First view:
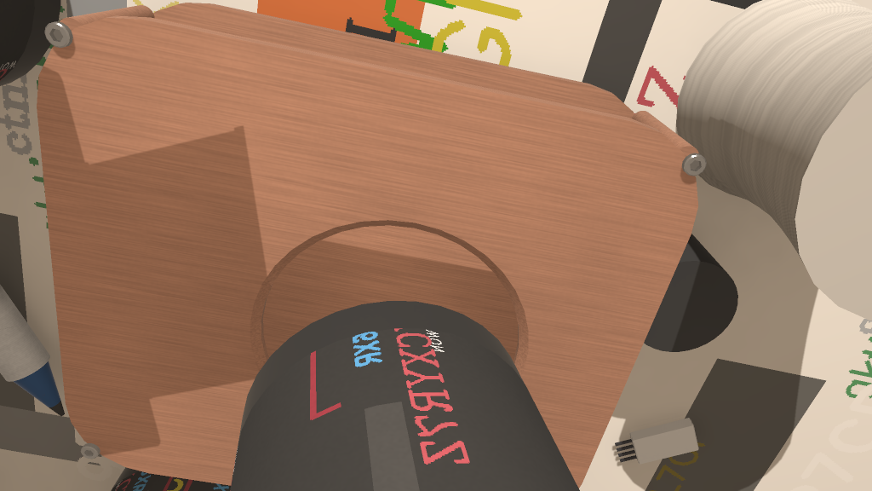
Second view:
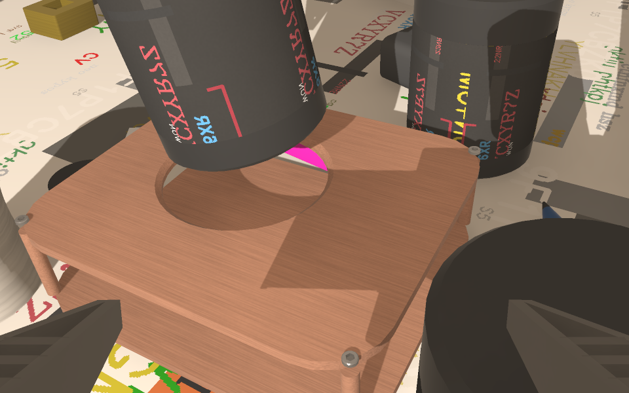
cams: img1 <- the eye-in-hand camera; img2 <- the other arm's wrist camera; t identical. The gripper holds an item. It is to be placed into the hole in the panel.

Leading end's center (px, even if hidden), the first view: x=386, y=416
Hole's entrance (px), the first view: x=389, y=347
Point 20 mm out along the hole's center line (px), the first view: x=381, y=407
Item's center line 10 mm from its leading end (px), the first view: x=392, y=450
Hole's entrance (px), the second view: x=244, y=171
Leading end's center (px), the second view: x=247, y=126
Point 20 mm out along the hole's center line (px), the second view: x=237, y=123
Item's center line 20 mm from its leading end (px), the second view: x=229, y=74
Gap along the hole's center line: 14.8 mm
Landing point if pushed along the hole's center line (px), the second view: x=251, y=160
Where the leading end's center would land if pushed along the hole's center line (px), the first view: x=391, y=372
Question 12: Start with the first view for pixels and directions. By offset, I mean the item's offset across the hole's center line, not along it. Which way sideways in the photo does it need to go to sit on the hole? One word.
left
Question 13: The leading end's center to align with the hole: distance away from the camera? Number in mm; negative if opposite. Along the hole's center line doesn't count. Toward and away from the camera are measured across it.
-7.1
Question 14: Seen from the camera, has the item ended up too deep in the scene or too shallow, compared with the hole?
Too deep
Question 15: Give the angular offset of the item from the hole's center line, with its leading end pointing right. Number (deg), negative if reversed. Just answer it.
-11
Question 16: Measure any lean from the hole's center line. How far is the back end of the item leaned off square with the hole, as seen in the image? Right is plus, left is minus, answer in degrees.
11°
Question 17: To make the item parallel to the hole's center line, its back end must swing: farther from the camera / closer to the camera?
Farther
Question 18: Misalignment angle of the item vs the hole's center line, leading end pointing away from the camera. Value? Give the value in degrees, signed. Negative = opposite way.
3
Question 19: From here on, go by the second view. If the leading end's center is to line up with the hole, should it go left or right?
Left
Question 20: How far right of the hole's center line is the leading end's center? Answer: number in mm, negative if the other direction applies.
3.0
